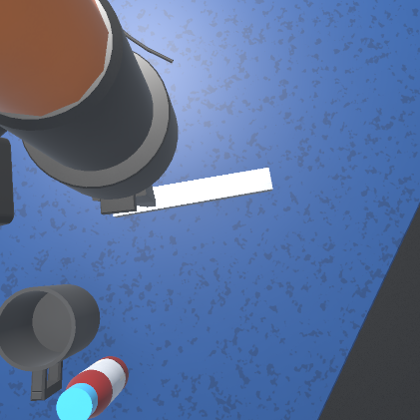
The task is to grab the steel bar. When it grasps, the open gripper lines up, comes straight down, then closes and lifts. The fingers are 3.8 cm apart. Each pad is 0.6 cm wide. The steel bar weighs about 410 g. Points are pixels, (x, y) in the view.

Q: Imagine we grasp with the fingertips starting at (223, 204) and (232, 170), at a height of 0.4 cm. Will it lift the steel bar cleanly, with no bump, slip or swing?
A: No
